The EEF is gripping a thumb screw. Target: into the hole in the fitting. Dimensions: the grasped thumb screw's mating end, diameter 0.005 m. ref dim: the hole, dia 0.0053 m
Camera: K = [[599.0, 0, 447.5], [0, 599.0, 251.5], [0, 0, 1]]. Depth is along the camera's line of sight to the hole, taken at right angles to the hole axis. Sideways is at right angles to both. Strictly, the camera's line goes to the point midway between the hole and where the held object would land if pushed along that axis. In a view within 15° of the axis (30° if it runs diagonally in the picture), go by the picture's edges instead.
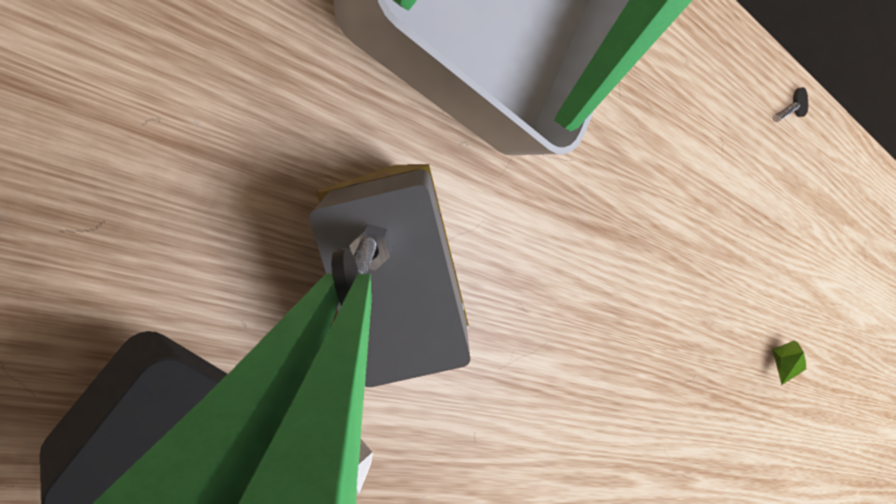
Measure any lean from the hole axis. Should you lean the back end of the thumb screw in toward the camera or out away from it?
toward
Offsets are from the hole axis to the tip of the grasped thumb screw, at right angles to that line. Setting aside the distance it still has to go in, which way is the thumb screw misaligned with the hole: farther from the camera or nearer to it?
Nearer
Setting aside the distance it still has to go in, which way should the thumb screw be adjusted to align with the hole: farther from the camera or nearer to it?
Farther
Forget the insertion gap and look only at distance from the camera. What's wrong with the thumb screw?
Too close to the camera.
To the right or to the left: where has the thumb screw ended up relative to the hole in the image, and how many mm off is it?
To the left, 1.1 mm
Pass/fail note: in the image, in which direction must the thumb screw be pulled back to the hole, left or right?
Right
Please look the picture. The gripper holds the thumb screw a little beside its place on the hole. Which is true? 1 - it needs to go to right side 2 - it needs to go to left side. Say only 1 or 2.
1
